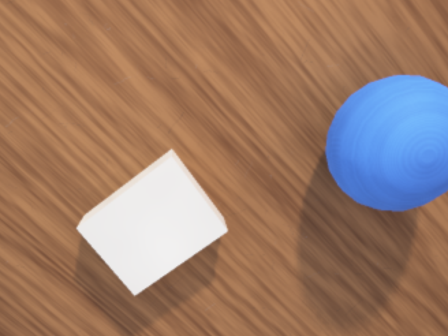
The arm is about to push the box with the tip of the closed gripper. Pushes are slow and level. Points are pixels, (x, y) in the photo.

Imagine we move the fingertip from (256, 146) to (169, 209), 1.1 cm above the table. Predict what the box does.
It slides along with almost no turn.
